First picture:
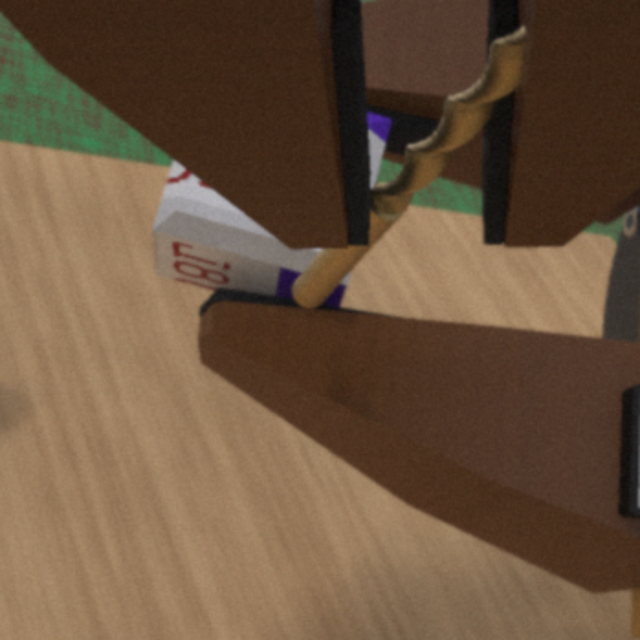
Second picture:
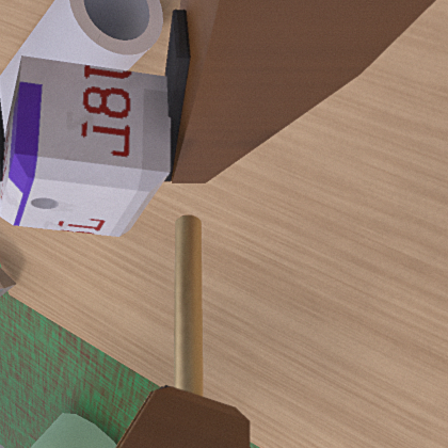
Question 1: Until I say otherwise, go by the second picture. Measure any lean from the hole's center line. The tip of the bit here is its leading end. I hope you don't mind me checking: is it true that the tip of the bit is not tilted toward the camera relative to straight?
Yes

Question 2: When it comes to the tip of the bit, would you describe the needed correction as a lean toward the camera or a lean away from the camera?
Toward

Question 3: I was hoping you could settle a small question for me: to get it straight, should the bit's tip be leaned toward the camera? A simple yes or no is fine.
Yes

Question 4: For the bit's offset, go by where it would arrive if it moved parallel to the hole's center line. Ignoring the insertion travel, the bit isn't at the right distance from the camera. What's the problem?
It's too close to the camera.

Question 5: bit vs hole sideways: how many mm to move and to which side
22.4 mm, left

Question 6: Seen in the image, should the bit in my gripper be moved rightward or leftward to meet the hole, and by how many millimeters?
Leftward, 22.4 mm
